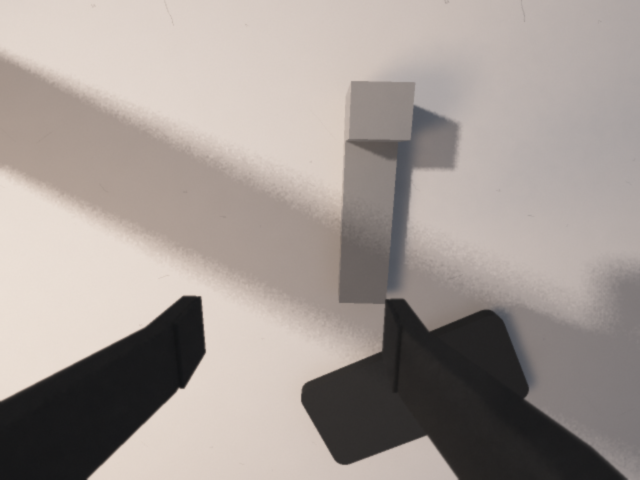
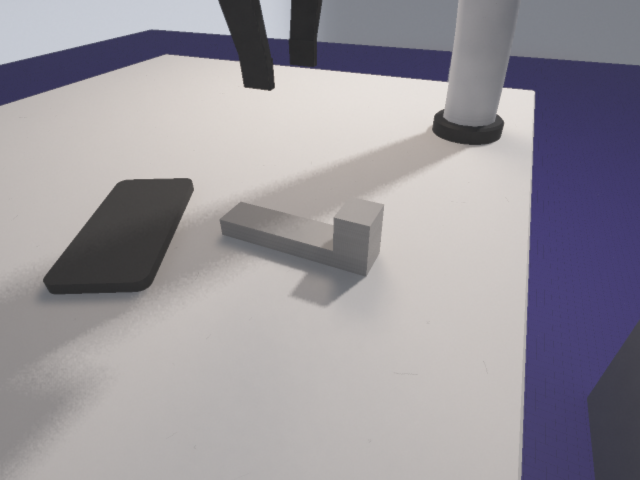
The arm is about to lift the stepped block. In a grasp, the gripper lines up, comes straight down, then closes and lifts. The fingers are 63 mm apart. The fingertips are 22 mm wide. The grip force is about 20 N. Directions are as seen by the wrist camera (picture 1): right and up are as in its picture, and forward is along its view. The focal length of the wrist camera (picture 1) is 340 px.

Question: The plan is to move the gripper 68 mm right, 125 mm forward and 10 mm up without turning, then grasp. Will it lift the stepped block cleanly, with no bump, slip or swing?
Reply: No.

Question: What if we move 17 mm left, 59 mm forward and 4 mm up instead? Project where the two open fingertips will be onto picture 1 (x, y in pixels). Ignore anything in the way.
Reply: (210, 289) and (330, 291)

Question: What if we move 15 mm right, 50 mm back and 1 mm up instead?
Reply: (193, 377) and (500, 383)
